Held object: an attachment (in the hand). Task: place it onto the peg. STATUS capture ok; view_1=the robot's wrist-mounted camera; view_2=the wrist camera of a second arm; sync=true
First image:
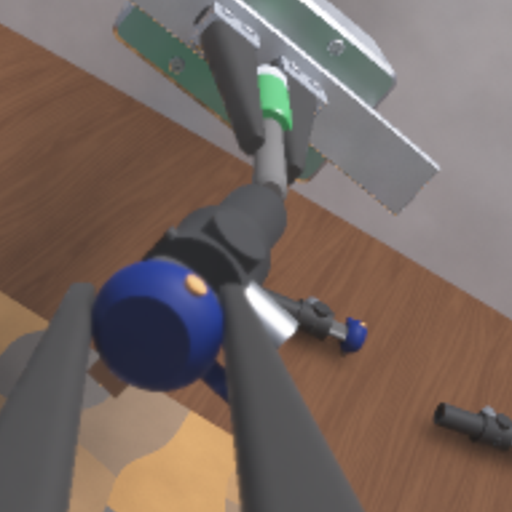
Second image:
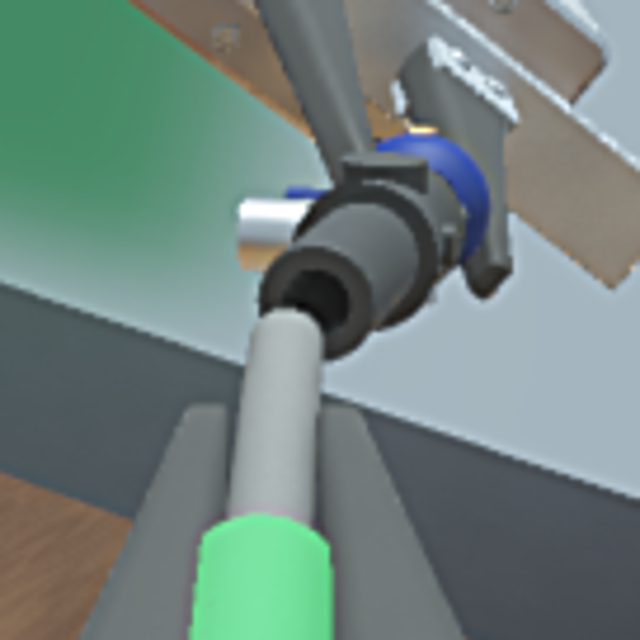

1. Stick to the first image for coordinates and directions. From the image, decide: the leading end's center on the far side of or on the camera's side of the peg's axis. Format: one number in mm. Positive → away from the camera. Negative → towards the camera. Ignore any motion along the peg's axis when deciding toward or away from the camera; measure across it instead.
0
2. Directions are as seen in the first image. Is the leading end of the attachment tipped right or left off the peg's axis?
right
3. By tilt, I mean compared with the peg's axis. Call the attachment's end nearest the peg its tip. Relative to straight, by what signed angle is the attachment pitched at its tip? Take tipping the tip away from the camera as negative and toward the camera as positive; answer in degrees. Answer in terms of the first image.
-3°
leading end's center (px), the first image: (254, 216)
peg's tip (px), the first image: (270, 193)
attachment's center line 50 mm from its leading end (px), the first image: (176, 304)
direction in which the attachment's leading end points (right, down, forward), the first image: [0.30, -0.30, 0.91]
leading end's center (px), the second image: (315, 303)
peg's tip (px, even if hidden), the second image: (286, 340)
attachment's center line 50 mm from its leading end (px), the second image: (404, 219)
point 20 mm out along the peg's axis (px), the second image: (292, 273)
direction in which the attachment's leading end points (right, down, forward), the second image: [-0.23, 0.22, -0.95]
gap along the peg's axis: 16 mm
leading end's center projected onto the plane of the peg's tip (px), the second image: (312, 358)
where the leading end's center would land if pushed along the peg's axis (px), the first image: (254, 191)
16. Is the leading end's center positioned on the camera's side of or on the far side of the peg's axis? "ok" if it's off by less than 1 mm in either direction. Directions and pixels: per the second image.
far side
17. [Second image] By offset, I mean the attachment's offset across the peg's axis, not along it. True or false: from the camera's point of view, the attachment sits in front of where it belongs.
False
